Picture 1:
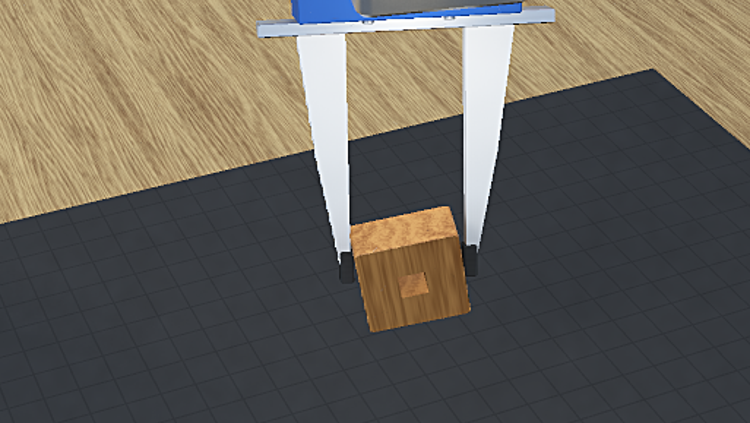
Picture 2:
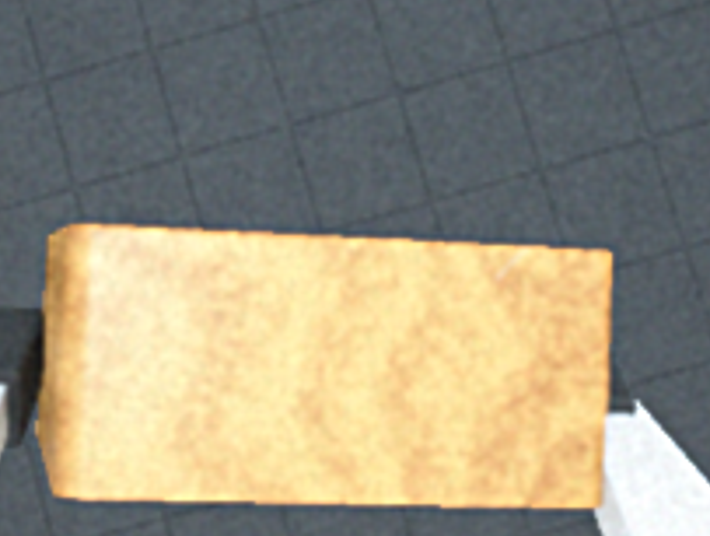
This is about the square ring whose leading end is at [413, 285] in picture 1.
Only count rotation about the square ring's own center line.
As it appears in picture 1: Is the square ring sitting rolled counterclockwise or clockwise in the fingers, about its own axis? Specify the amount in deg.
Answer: Counterclockwise, 11 degrees

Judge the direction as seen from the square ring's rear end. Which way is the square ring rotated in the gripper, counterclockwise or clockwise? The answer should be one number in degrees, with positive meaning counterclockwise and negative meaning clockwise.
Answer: -11

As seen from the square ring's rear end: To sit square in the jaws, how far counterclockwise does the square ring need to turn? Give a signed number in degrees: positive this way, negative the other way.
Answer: +11
